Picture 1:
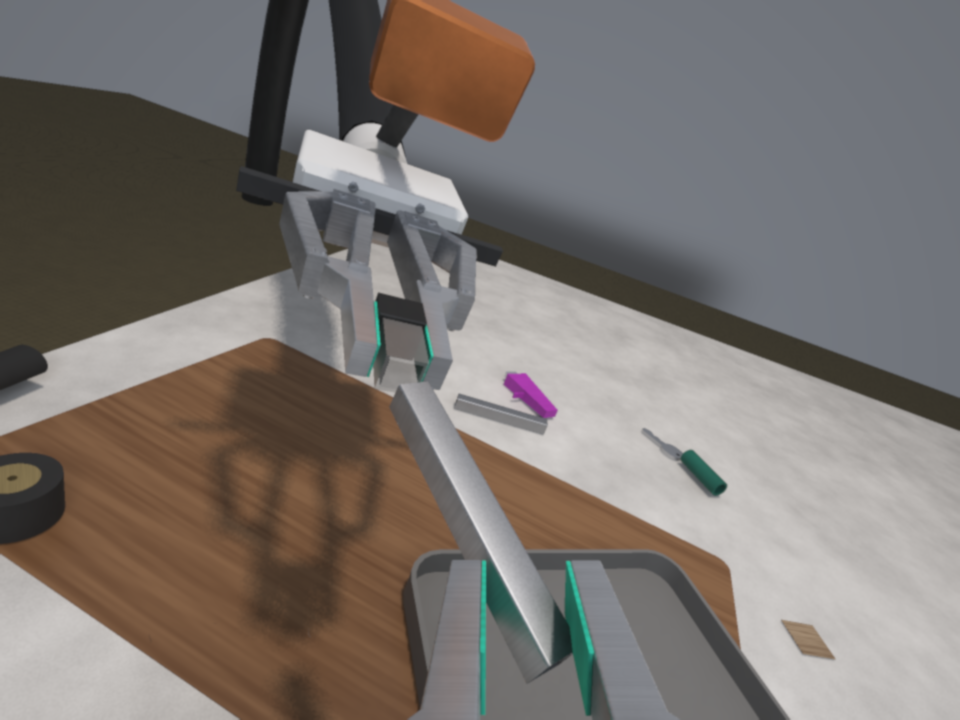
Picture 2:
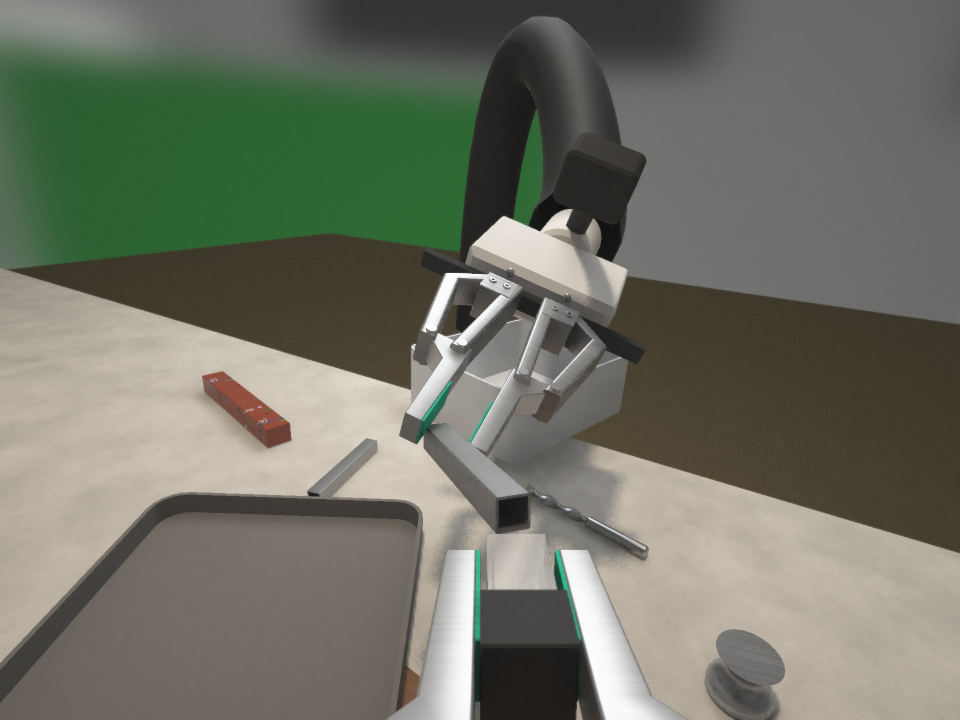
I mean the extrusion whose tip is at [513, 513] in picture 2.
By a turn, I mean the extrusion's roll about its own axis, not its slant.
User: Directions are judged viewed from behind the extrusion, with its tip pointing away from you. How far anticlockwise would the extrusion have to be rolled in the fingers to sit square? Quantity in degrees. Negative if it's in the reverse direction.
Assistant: 27
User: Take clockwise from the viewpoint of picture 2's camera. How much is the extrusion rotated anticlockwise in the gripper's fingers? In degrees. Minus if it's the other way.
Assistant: 27
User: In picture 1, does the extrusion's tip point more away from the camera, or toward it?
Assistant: Away
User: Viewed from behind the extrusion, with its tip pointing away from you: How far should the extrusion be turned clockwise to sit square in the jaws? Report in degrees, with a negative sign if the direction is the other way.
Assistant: -27
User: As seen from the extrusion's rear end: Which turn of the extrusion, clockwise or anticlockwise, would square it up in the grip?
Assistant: Anticlockwise
